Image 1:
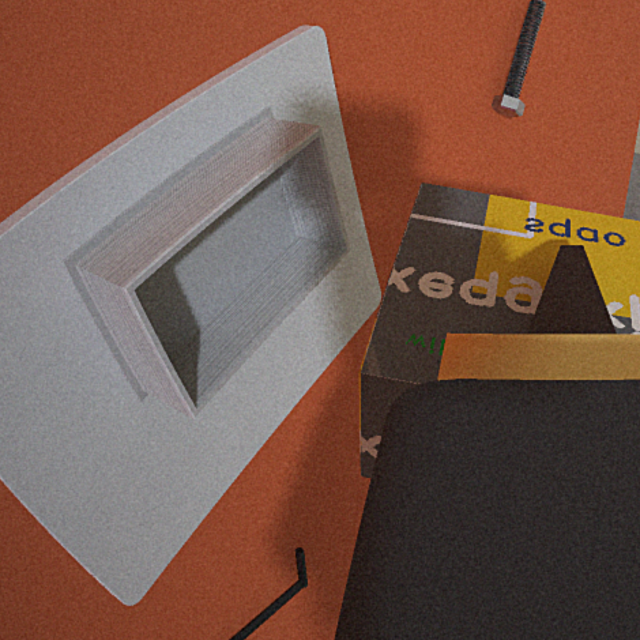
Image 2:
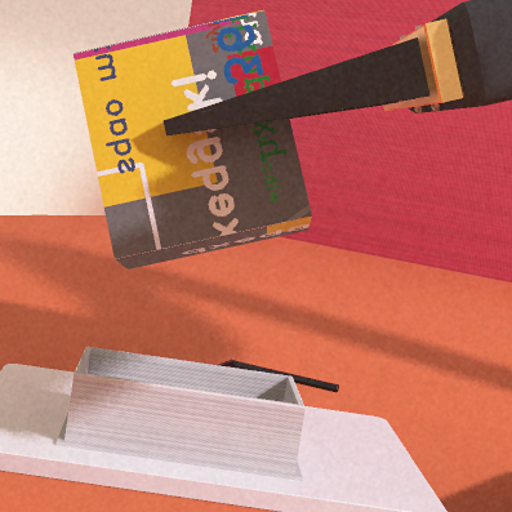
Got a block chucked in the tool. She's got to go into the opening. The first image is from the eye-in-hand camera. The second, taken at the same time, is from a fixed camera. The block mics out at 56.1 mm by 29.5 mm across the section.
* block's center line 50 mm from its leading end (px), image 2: (179, 81)
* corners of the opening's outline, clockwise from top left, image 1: (134, 290), (319, 136), (346, 249), (196, 409)
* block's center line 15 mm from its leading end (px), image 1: (464, 332)
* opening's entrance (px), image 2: (189, 374)
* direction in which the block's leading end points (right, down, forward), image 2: [0.20, 0.97, -0.15]
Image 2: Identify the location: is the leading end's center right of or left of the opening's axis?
right
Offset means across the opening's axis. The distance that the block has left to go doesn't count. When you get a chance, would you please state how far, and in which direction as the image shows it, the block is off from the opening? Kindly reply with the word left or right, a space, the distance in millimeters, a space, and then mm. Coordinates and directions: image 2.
right 1.8 mm
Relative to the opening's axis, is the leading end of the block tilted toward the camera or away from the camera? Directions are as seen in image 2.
toward
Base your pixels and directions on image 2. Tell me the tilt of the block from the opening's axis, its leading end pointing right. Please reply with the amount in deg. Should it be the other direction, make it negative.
20.5
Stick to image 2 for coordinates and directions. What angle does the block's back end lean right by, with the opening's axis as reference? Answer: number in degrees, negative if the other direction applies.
-20.5
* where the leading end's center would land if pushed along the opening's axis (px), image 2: (195, 374)
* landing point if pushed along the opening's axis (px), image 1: (251, 273)
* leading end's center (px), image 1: (390, 319)
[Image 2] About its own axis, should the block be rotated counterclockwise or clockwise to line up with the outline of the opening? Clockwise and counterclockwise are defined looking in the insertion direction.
counterclockwise
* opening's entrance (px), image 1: (256, 266)
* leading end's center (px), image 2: (215, 244)
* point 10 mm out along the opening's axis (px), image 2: (194, 341)
